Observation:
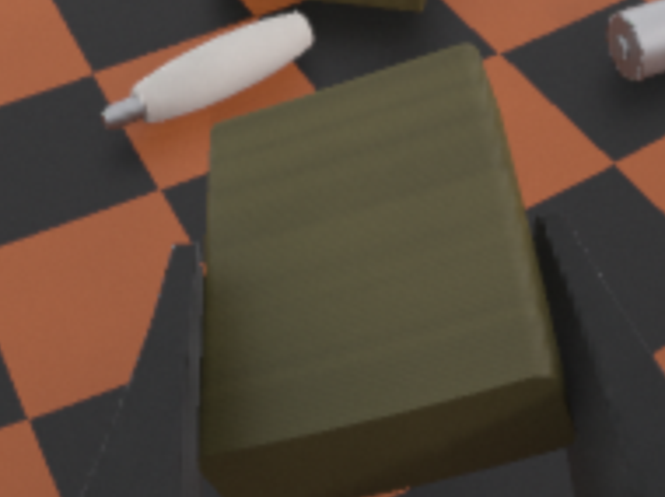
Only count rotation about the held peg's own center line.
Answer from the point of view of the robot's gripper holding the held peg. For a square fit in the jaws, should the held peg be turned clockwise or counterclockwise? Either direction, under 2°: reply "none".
Clockwise

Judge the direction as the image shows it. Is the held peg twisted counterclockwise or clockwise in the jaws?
Counterclockwise
